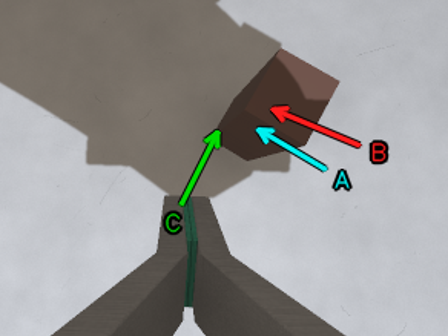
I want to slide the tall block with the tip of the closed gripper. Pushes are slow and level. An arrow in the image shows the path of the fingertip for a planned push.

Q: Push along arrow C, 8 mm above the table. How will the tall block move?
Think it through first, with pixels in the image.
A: The push goes from [181, 203] to [217, 132].
In the image, it goes mostly up.
The center of mass is at [260, 116]. Projected to the push's height, it's at [243, 127].
The push's line passes left of the center of mass.
Pushing up, left of the center of mass, turns it clockwise.
Answer: It slides, and turns clockwise by about 25° (seen from above).
